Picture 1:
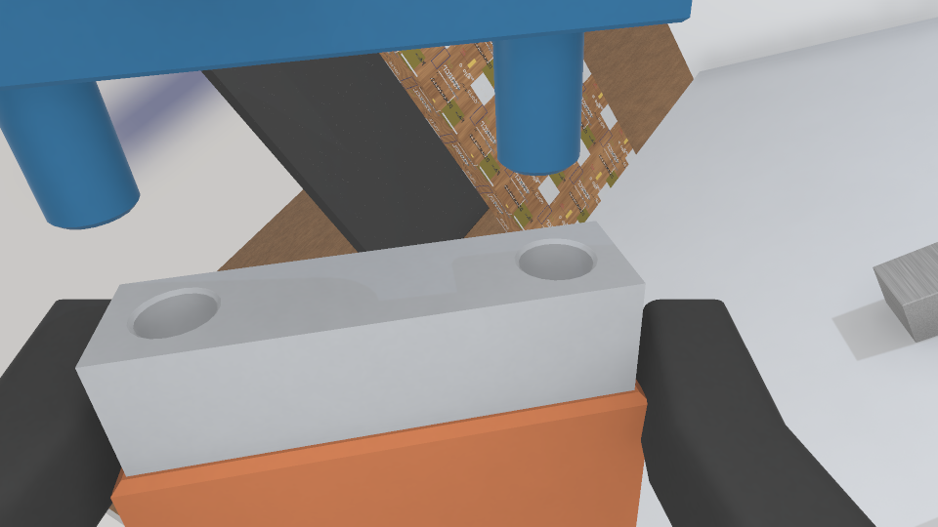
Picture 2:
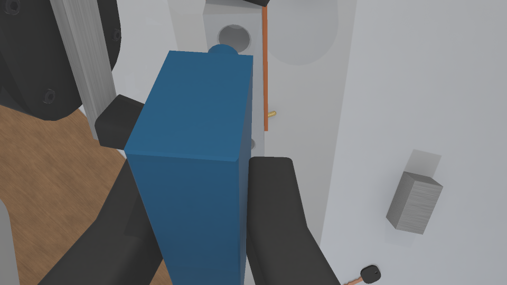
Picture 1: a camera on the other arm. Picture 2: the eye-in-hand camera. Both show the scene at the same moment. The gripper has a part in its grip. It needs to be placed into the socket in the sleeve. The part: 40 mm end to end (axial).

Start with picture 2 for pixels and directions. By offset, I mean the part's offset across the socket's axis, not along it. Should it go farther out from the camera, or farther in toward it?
Farther out from the camera, 3 mm.
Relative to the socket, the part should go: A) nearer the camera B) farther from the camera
B
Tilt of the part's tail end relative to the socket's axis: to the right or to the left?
left
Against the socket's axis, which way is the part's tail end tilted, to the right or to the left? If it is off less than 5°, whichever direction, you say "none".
none
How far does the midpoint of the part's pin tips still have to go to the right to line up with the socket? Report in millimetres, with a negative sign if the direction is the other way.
+3
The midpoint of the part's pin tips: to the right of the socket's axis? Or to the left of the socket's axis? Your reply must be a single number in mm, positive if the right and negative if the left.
-3
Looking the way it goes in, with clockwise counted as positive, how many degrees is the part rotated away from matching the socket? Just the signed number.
+3
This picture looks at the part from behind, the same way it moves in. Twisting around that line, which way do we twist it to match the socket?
Counterclockwise.
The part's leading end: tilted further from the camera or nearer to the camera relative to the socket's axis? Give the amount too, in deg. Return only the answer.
1° further
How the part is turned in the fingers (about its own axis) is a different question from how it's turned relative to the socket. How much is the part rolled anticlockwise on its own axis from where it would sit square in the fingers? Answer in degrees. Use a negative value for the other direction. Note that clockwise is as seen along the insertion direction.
0
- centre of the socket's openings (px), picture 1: (372, 283)
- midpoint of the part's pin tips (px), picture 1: (322, 185)
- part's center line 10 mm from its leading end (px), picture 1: (300, 80)
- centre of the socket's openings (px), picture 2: (239, 100)
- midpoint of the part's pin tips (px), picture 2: (226, 122)
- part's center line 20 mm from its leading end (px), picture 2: (215, 179)
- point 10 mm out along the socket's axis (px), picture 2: (237, 122)
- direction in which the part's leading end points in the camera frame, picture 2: [0.08, -0.71, 0.70]
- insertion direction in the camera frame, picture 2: [0.02, -0.73, 0.68]
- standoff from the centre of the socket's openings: 13 mm
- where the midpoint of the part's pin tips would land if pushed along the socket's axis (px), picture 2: (229, 92)
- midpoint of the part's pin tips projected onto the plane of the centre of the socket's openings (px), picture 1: (344, 301)
